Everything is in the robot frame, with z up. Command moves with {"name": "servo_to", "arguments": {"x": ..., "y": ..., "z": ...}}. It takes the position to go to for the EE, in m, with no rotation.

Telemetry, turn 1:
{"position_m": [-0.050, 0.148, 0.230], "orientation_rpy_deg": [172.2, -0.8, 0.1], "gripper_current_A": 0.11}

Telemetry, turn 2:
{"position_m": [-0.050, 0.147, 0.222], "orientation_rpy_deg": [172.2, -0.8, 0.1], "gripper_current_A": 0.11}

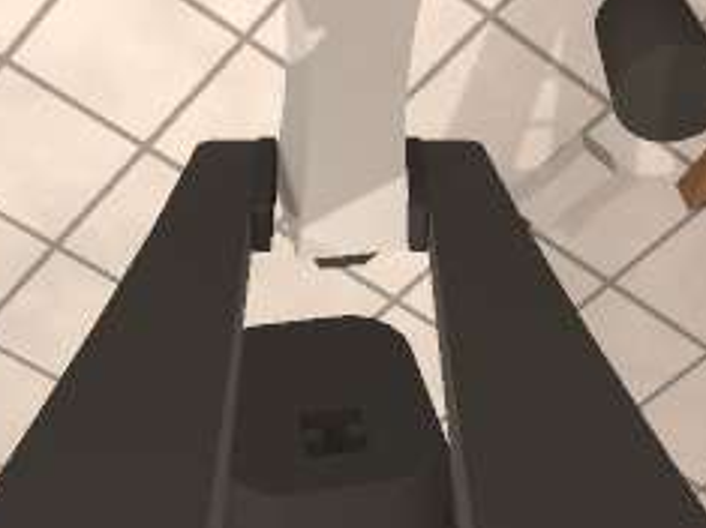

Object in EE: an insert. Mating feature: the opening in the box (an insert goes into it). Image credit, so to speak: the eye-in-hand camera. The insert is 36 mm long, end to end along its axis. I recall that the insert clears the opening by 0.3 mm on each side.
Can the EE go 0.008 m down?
{"name": "servo_to", "arguments": {"x": -0.050, "y": 0.147, "z": 0.214}}
